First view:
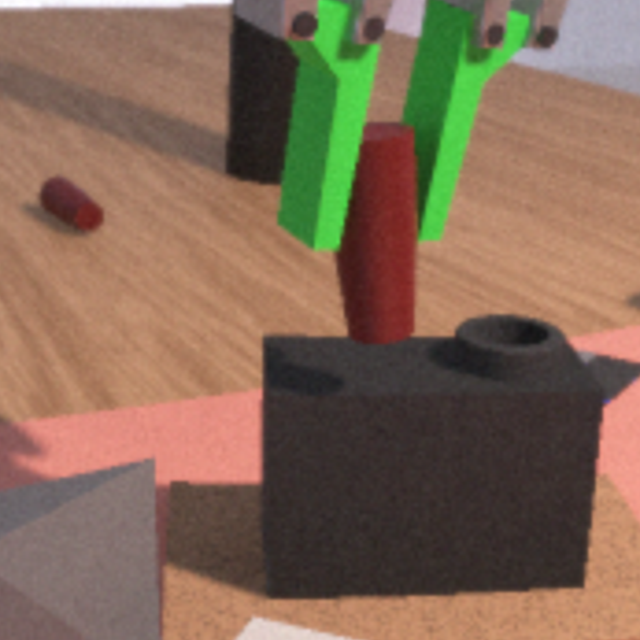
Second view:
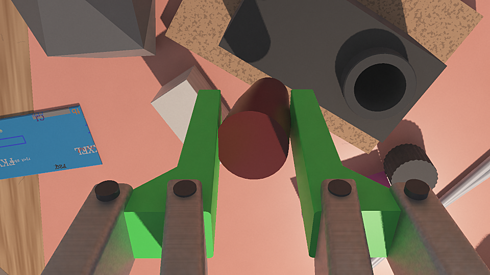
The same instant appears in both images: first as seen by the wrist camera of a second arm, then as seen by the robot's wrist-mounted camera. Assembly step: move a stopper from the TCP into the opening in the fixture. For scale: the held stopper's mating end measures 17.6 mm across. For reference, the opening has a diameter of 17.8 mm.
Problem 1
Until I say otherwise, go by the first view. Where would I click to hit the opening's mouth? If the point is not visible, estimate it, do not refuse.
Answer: x=510, y=332

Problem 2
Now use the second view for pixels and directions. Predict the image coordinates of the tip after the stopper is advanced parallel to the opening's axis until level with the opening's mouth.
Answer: x=268, y=89

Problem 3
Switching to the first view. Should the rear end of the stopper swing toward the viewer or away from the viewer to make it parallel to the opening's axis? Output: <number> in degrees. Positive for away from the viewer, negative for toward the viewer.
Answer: 1

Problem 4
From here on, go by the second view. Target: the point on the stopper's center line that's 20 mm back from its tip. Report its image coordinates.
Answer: x=261, y=116

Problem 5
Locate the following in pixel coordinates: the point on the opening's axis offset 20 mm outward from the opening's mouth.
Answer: x=394, y=109

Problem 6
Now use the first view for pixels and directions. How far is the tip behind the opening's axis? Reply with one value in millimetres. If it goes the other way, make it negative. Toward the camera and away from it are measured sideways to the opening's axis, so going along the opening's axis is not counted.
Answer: -26.6

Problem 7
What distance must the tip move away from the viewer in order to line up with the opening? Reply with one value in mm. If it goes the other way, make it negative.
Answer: 26.6

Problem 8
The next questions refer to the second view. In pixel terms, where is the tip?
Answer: x=268, y=97

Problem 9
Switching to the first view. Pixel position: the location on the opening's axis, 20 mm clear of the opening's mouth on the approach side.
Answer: x=517, y=248

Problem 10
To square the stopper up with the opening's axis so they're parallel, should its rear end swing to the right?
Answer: Yes

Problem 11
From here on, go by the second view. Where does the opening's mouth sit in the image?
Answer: x=379, y=88

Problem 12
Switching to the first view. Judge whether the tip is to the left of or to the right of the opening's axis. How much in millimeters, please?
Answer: 28.0 mm left

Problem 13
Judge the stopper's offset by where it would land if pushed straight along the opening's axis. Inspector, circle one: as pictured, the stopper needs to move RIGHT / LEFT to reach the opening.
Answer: Right

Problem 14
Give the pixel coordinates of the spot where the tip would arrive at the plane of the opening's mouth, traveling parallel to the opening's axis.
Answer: x=379, y=366

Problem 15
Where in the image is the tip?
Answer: x=381, y=332
